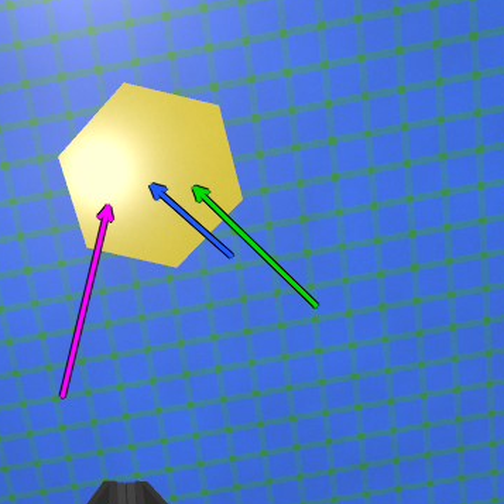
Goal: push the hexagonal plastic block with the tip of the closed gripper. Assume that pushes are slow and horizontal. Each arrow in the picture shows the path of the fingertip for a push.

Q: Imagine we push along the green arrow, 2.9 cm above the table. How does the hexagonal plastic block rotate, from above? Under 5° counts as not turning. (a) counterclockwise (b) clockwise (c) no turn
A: a
